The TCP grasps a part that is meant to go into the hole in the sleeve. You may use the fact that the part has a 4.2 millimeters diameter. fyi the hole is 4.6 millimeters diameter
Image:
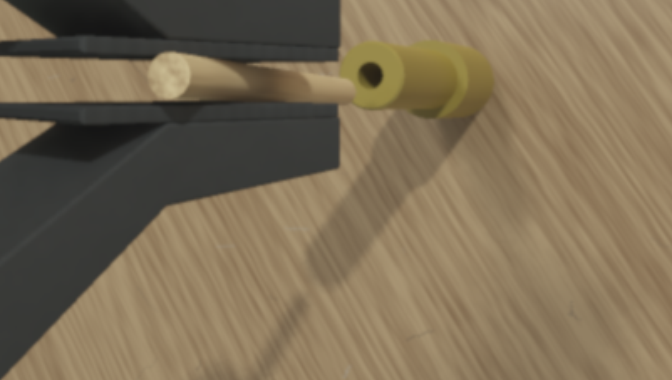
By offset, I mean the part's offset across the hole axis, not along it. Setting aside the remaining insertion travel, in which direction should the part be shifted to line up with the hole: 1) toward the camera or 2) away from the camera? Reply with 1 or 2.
1
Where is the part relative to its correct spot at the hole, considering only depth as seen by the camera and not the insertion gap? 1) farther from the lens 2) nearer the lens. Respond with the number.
1
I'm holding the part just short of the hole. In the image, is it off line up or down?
down
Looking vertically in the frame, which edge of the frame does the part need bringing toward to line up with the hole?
The top edge
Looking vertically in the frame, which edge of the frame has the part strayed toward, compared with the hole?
The bottom edge
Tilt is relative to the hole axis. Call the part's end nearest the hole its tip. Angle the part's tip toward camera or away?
toward
